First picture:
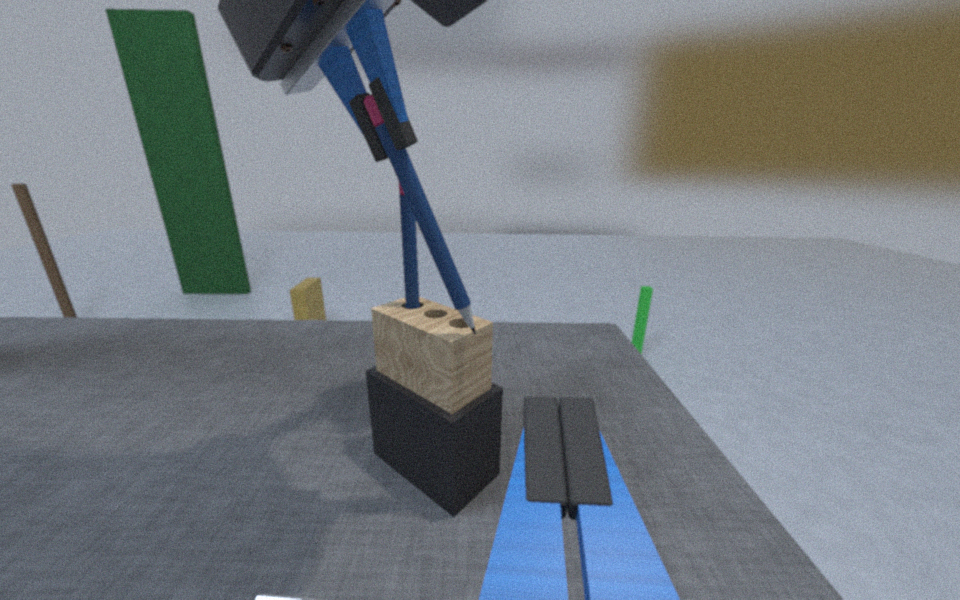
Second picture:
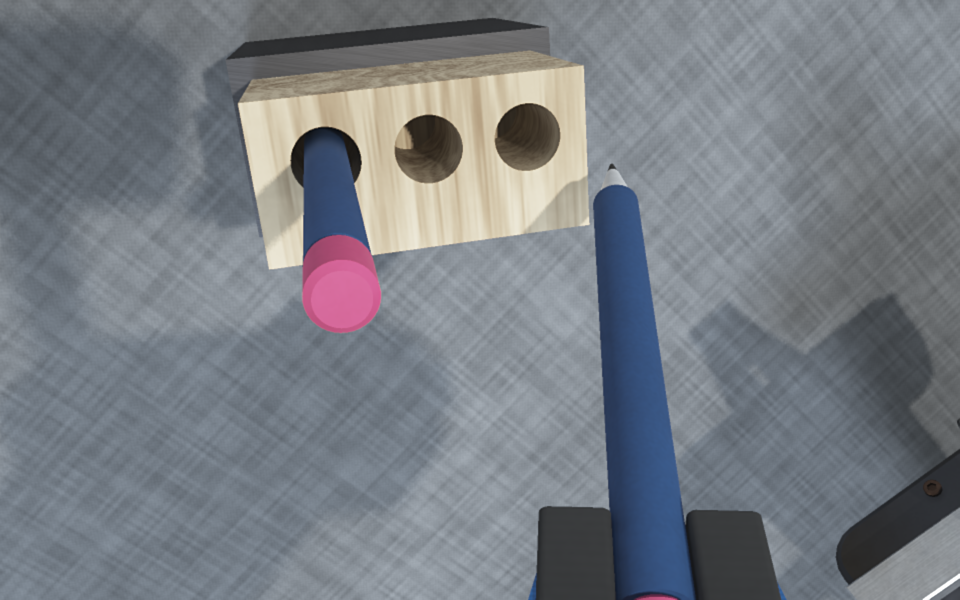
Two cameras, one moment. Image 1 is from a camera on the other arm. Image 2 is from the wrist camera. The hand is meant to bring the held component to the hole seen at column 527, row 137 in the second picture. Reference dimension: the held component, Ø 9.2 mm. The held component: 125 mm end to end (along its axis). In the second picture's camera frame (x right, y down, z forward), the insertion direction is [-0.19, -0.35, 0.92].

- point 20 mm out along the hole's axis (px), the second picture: (552, 154)
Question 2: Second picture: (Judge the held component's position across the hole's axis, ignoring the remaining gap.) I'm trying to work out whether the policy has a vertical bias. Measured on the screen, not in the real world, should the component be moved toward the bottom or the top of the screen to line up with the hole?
Top
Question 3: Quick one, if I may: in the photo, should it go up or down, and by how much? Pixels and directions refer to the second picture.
Up, 7 mm
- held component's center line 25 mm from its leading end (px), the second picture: (617, 222)
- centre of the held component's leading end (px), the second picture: (611, 165)
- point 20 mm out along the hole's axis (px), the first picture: (460, 291)
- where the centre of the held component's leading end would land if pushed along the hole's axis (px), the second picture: (609, 163)
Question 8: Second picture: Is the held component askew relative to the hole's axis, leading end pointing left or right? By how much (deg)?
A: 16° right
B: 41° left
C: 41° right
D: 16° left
A
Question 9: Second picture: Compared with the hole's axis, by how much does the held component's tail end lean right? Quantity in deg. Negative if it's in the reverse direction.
-16
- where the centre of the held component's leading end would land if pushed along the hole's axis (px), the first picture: (475, 336)
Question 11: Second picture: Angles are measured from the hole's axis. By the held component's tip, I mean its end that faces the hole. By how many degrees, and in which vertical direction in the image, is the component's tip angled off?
15° up
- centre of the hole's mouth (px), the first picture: (460, 323)
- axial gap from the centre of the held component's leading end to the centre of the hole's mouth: 2 mm
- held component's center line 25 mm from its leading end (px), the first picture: (457, 293)
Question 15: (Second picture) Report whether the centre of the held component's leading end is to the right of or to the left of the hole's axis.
right
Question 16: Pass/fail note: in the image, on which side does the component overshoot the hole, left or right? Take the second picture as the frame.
Right
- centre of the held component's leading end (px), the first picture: (475, 334)
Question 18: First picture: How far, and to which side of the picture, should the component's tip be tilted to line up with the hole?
22° to the left
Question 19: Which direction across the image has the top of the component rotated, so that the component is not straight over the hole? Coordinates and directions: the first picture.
Left
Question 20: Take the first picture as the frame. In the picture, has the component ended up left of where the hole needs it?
No
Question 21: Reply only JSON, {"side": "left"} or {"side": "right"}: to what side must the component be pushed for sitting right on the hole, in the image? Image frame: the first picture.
{"side": "left"}
